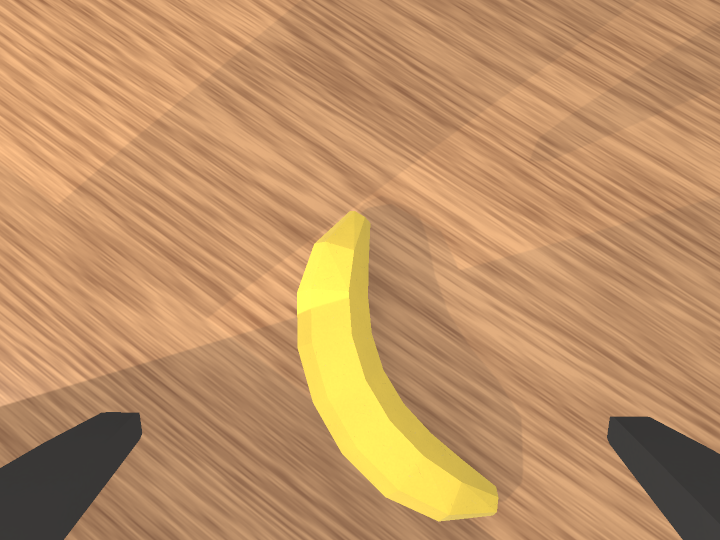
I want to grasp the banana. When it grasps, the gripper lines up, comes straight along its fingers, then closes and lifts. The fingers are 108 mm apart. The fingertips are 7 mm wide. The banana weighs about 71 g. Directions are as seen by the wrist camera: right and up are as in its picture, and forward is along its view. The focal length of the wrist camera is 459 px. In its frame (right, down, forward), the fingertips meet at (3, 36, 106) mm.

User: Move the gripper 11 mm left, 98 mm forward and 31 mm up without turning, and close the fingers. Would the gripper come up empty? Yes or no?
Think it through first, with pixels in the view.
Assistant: Open fingertips: (221, 280) and (463, 280)
Their height above the table: 7 mm
Way in: clear.
The fingers overlap it by 24 mm from their tips.
Width at the pads: 30 mm
Once gripped, the pads press on it head-on.
Weight: about 71 g
Center of mass: (366, 377)
The pads can hold that.
Answer: No

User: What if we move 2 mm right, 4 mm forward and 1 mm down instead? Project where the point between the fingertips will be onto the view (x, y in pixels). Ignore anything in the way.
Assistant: (378, 421)

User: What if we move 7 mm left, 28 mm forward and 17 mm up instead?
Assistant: (346, 334)
